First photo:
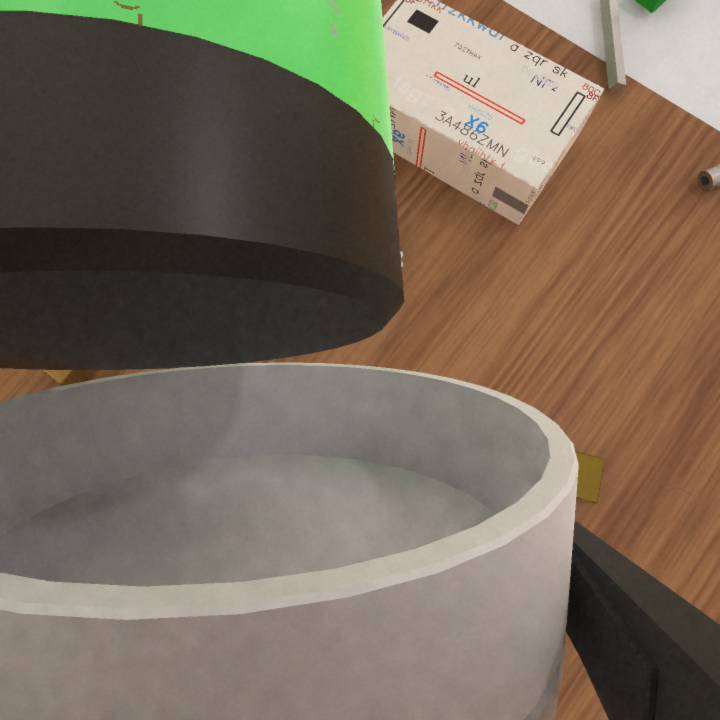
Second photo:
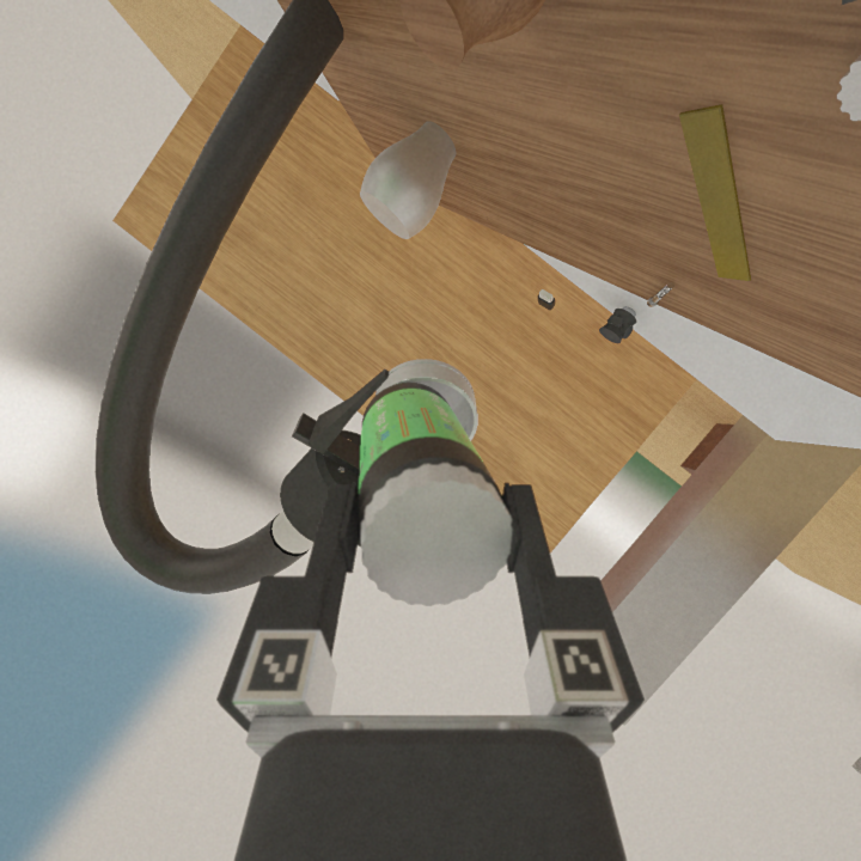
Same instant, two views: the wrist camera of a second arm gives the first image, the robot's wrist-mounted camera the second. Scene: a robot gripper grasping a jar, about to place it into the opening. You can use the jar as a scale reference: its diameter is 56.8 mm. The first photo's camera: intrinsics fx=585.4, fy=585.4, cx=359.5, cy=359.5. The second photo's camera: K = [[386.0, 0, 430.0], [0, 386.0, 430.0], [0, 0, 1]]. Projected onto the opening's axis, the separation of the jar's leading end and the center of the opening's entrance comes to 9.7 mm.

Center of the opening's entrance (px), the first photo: (248,422)
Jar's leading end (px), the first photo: (134,340)
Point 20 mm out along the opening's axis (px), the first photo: (241,239)
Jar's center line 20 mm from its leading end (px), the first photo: (129,157)
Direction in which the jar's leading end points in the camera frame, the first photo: [0.07, 0.99, -0.11]
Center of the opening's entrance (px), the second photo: (424,423)
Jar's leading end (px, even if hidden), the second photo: (408,425)
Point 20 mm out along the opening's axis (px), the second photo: (424,443)
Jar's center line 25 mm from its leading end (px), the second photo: (412,442)
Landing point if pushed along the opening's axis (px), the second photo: (408,416)
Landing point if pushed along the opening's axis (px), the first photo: (140,429)
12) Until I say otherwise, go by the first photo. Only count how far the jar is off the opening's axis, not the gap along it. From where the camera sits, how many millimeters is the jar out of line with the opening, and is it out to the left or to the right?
11 mm, to the left
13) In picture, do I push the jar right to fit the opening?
Yes
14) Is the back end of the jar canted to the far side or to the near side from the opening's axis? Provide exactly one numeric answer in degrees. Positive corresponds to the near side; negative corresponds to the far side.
-18
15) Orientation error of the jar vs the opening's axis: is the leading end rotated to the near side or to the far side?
Near side
